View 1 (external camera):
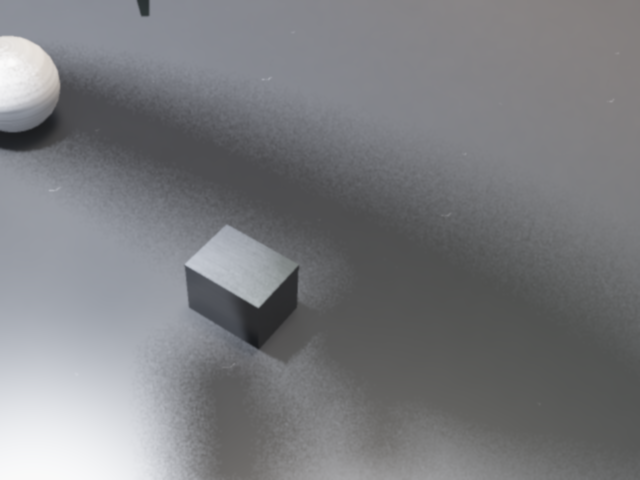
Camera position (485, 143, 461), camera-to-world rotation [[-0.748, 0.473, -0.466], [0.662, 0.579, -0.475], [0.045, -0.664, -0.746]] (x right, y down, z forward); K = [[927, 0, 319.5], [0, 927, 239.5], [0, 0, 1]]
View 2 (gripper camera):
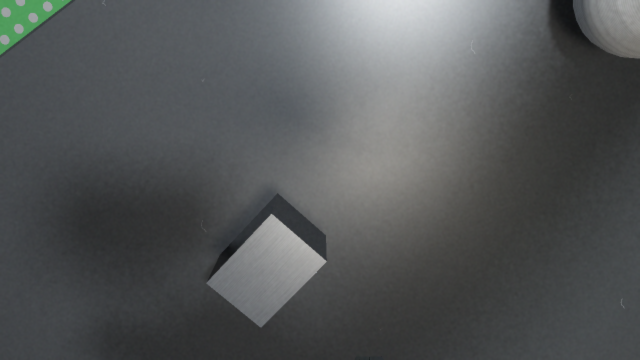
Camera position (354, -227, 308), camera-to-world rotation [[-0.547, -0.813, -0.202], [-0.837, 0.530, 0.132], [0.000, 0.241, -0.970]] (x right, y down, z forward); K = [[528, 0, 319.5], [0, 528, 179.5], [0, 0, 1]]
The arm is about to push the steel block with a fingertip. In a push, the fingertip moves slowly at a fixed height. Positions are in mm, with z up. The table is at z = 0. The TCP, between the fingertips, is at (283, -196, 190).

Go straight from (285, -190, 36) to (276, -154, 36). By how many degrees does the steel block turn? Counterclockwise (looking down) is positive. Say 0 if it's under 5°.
0
